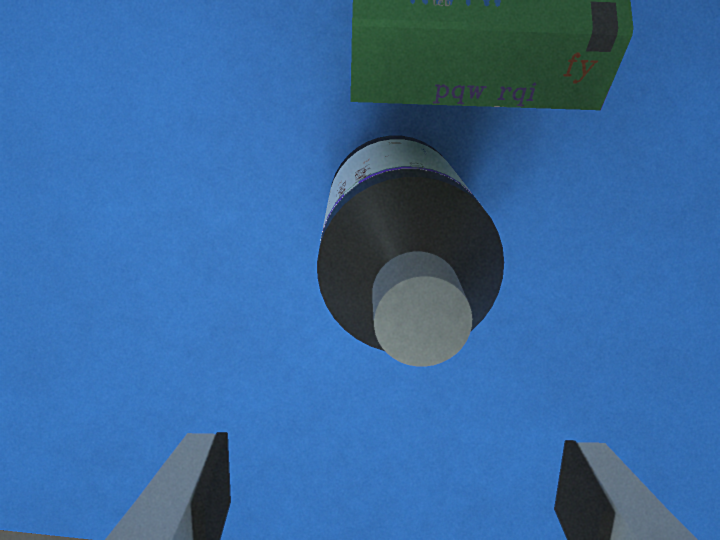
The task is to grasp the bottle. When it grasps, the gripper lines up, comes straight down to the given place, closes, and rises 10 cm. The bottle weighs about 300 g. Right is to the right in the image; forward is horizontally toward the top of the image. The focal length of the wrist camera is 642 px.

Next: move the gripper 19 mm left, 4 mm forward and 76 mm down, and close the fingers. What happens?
A finger hits the bottle on the way in.

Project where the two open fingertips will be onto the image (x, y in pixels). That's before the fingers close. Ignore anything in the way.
(213, 306) and (428, 312)

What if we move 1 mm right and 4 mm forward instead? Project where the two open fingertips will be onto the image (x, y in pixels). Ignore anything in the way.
(233, 452) and (564, 460)

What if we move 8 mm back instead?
(232, 497) and (554, 505)

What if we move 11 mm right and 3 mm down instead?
(286, 458) and (607, 465)
